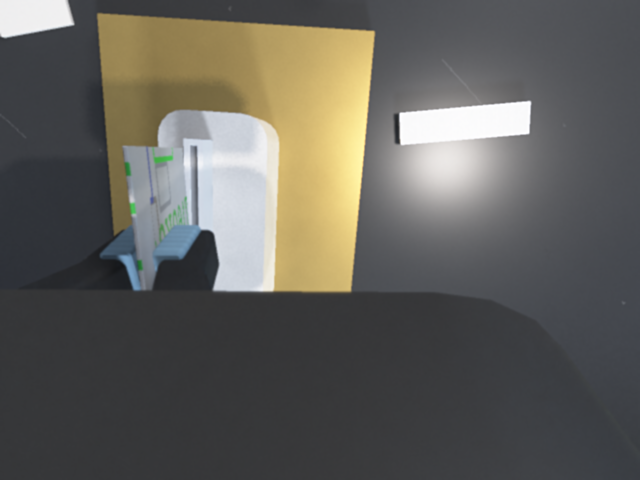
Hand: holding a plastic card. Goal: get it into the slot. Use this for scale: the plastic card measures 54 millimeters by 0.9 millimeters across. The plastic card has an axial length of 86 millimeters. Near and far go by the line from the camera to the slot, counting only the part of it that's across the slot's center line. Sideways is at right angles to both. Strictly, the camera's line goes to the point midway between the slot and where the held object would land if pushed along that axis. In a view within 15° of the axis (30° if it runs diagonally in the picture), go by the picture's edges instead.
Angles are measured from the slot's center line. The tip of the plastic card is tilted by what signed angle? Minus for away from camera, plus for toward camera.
-14.0°
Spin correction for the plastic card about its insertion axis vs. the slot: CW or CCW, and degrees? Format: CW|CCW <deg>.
CW 4.0
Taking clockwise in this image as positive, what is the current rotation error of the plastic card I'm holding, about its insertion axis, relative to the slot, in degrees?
-4.0°
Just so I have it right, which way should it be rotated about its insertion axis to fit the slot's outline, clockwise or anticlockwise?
Clockwise
